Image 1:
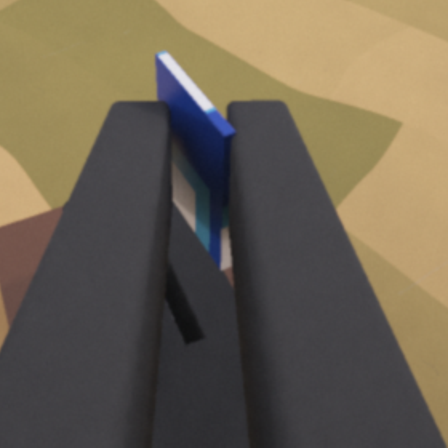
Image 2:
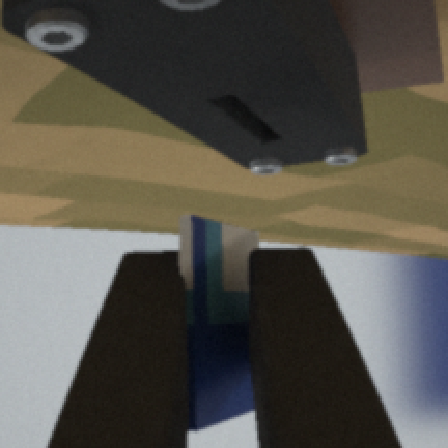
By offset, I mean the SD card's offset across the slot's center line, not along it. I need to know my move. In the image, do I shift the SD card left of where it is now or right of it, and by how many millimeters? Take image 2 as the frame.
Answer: Right of it, 5.6 mm

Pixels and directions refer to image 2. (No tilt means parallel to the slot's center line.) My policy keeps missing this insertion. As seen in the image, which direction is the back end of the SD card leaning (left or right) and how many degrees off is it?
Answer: Left, 2 degrees

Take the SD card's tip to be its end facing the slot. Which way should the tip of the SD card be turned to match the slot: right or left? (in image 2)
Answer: Left

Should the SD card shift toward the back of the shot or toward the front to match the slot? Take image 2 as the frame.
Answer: Toward the front

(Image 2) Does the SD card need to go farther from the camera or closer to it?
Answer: Closer to the camera, by 1.9 mm.
